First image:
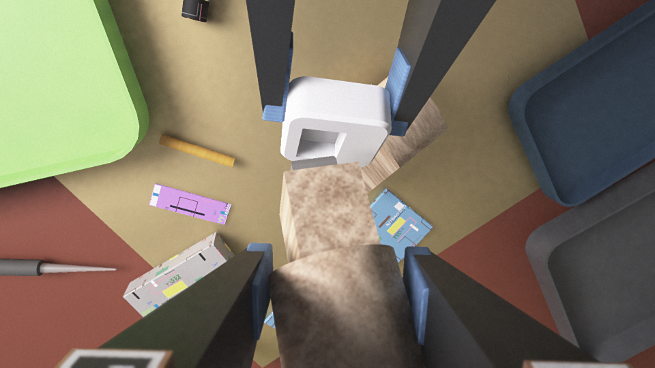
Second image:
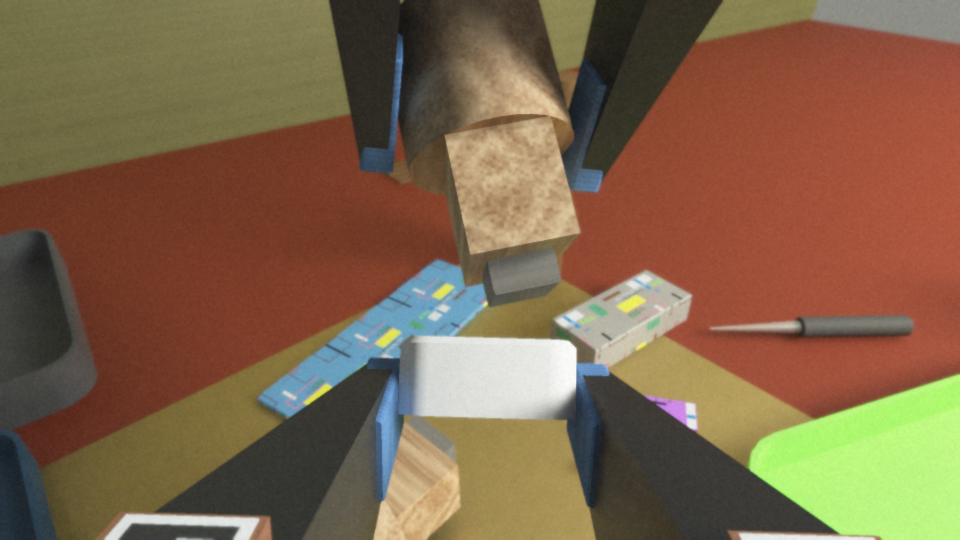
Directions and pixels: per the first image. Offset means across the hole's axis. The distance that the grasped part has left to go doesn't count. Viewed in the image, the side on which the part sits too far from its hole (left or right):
Left
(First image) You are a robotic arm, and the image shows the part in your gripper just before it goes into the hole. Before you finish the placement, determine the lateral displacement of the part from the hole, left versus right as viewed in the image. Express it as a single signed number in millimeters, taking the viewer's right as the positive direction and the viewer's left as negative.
-3.6 mm
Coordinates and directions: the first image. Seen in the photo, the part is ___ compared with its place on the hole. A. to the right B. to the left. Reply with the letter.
B
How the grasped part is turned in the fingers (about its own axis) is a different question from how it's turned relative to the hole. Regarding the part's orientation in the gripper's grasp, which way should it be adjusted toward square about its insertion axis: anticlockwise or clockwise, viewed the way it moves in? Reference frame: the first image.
Anticlockwise
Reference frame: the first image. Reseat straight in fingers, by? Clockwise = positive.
-8°
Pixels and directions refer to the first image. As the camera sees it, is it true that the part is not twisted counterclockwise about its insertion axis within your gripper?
Yes
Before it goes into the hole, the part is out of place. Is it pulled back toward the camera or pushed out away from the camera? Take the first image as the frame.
Pulled back
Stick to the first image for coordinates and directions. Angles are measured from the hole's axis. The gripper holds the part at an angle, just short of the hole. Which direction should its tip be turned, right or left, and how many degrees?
Right, 13 degrees
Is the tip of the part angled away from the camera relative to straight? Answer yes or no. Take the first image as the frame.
no
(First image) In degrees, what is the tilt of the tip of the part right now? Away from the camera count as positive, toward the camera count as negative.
-2°
